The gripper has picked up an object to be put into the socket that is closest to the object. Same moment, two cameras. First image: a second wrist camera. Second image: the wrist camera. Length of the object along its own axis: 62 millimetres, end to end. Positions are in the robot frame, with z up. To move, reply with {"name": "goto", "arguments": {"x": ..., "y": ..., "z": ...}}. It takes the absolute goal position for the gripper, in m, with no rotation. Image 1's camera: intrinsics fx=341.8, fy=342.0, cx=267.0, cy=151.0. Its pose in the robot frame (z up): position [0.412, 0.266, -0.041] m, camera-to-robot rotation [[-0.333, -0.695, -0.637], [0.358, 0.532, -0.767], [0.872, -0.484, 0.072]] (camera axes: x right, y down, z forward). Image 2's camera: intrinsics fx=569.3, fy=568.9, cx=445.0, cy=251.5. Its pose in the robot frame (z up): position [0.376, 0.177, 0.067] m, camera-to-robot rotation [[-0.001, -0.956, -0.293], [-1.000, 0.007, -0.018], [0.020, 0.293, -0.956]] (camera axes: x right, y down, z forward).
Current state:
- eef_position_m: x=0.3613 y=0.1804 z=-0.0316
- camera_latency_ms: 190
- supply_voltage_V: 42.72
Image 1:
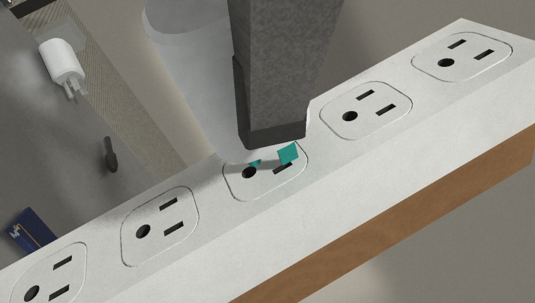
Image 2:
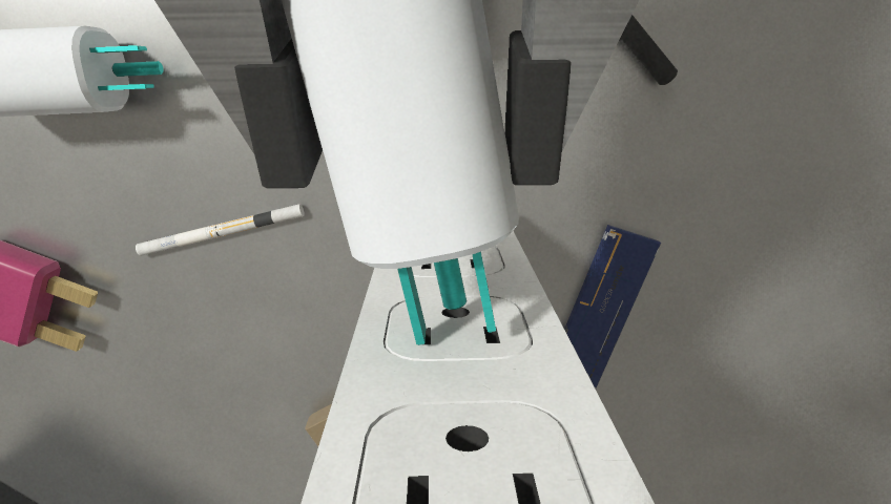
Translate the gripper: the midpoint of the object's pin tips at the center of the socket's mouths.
{"name": "goto", "arguments": {"x": 0.3585, "y": 0.1801, "z": -0.0352}}
